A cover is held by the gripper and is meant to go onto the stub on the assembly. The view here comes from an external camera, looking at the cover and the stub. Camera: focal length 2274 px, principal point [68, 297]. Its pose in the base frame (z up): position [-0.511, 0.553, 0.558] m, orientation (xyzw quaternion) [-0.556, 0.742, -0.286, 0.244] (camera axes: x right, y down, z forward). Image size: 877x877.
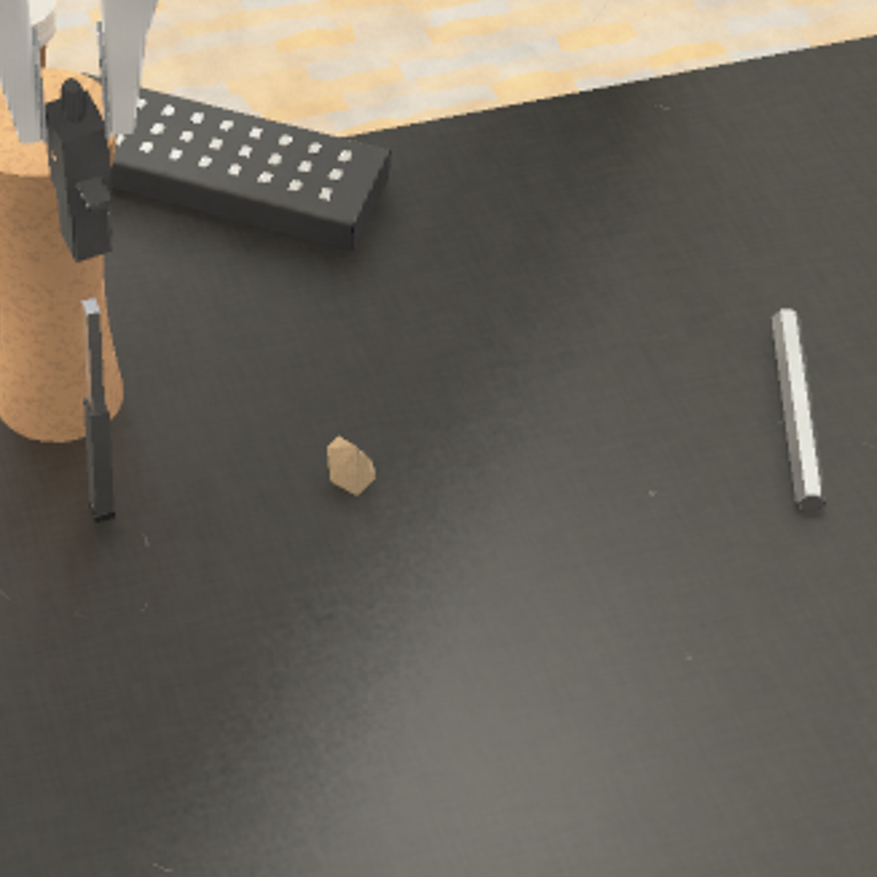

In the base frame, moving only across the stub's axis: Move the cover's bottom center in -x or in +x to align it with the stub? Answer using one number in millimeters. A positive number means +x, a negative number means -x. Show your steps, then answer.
Move right ≈ 0.3 mm, along [-0.23, -0.97, 0.00]
Move away from the camera ≈ -1.6 mm, along [0.97, -0.23, 0.00]
x: 0.3 × -0.23 + -1.6 × 0.97 = -1.6 mm
Answer: -1.6
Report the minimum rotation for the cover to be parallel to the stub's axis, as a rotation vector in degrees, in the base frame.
[3, 5, 0]
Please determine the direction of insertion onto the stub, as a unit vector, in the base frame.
[0.00, 0.00, -1.00]
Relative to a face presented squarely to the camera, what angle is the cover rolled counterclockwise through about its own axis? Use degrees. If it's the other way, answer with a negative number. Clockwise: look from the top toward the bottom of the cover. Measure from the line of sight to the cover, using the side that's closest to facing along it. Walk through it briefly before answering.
Across its bottom, its midline runs from [67, 247] to [104, 235]
Square to the camera, that would run from [66, 243] to [106, 239]
So it's rolled about 16° counterclockwise
Answer: 16
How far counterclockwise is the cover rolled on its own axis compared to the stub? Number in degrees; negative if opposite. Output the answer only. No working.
5
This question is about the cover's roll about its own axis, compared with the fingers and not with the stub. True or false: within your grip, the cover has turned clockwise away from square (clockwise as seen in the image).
False
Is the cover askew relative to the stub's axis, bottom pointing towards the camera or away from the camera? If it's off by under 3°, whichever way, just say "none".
Away
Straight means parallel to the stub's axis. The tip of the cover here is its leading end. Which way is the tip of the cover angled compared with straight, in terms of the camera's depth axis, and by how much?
Away from the camera, 6°
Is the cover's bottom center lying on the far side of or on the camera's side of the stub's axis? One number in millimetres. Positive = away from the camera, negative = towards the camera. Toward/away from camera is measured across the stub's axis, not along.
1.6
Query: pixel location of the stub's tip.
[90, 306]
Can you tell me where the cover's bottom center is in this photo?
[86, 241]
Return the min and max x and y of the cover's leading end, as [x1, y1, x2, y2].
[59, 218, 113, 263]
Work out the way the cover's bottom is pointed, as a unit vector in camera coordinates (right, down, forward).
[0.06, 0.62, 0.79]
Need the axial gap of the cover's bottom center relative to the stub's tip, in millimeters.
26.3
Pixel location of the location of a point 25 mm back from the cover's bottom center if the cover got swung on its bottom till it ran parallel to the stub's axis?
[82, 179]
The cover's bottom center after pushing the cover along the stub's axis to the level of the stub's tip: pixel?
[89, 302]
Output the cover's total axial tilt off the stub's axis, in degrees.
6
